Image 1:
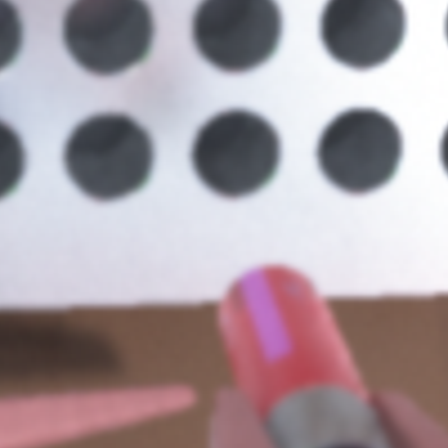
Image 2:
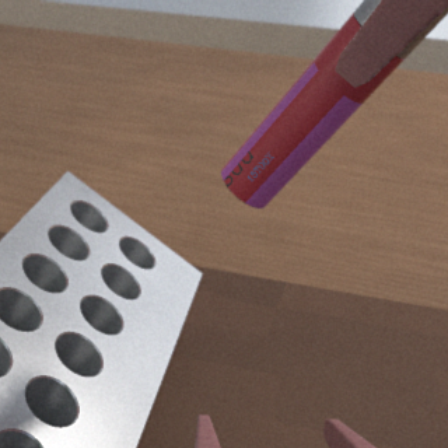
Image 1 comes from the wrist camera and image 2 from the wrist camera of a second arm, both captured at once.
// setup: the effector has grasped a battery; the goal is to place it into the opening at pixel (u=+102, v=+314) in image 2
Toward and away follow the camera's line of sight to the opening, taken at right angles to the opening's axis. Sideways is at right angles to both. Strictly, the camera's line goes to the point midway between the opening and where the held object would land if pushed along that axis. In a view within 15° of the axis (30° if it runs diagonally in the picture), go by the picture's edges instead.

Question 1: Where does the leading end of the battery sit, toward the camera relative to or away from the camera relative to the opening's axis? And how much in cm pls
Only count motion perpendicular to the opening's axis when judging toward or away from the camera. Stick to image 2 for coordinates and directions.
0.31 cm toward
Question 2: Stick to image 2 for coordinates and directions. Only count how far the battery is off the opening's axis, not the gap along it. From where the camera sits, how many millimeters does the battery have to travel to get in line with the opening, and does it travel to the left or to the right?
4.9 mm, to the left
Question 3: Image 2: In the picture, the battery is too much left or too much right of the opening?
Too much right
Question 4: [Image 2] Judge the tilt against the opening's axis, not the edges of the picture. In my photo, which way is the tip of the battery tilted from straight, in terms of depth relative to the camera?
Away from the camera
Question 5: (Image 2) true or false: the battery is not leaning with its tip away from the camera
false
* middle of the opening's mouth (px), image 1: [236, 154]
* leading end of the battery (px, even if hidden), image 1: [271, 312]
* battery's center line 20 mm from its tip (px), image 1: [298, 388]
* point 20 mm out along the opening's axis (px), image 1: [265, 199]
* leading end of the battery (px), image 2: [243, 188]
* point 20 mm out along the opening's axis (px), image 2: [152, 255]
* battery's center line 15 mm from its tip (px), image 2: [300, 124]
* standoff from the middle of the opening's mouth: 4.46 cm
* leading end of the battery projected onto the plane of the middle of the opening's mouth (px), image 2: [113, 335]
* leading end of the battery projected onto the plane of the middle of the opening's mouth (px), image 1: [205, 190]
